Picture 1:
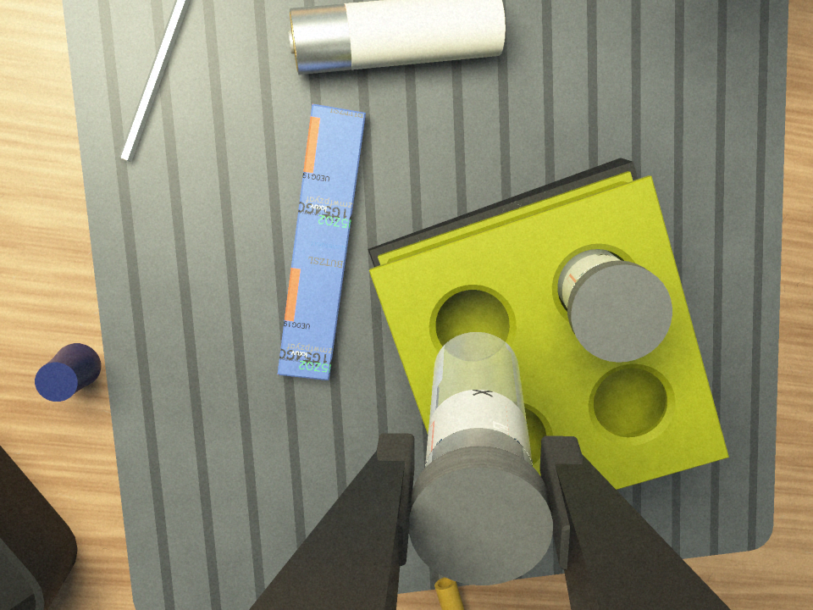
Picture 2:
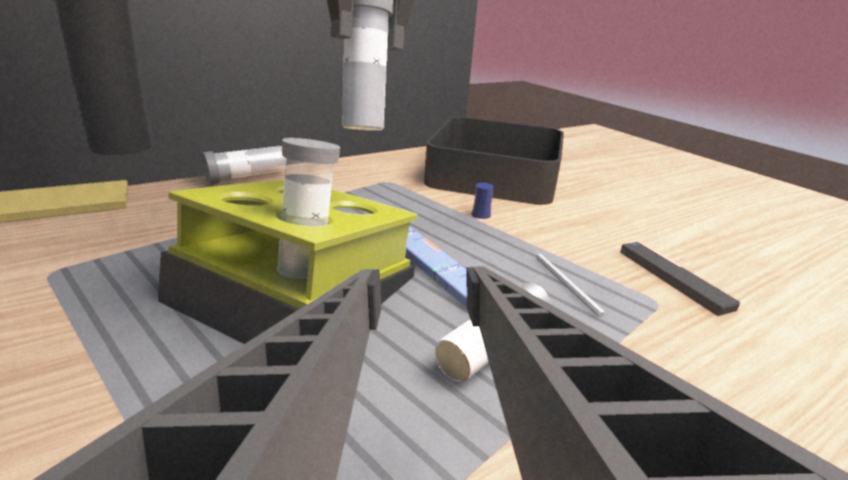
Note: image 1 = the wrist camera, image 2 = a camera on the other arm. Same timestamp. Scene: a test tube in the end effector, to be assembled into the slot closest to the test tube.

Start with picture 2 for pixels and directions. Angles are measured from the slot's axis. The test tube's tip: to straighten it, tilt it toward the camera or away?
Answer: Away, by 8°.
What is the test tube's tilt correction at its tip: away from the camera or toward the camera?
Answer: The tip needs 8° away from the camera.
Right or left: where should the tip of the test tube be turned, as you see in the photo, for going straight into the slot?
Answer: left
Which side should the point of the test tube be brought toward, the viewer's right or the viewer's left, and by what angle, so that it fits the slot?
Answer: The viewer's left, 5°
